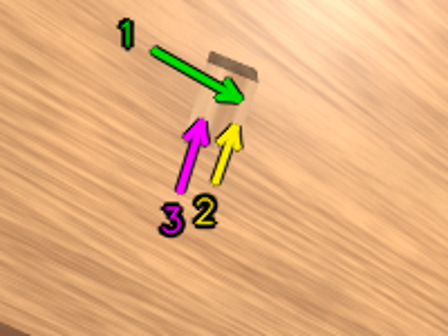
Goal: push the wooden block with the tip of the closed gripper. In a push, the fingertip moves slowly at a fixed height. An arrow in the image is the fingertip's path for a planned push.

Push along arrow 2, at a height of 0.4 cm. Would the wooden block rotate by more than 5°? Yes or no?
Yes
